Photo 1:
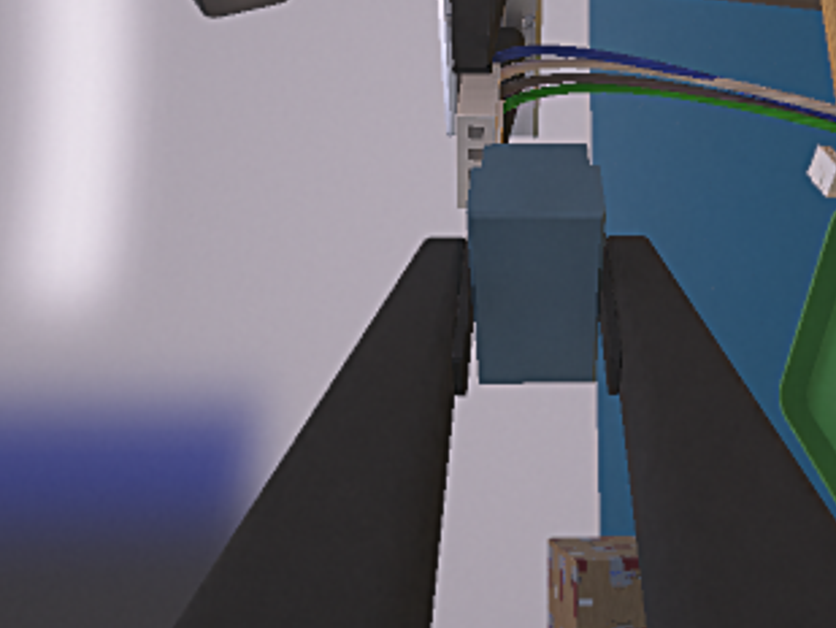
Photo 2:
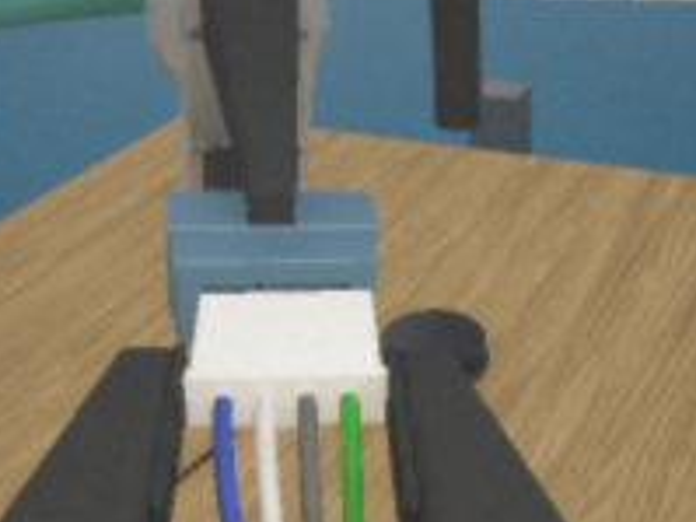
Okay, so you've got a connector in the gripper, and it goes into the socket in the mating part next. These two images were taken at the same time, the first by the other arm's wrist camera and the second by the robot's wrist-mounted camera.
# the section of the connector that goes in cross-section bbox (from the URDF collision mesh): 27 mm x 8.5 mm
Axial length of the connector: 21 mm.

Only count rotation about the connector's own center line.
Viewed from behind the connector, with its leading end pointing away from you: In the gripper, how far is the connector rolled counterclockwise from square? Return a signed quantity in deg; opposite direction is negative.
2.4
